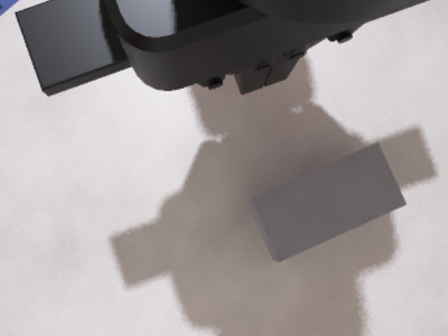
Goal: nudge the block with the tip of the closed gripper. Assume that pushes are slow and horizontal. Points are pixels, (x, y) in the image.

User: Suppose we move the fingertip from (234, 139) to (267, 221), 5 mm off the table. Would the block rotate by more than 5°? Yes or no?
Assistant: Yes

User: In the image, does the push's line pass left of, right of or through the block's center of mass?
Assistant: Left of it

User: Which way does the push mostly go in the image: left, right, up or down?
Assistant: down
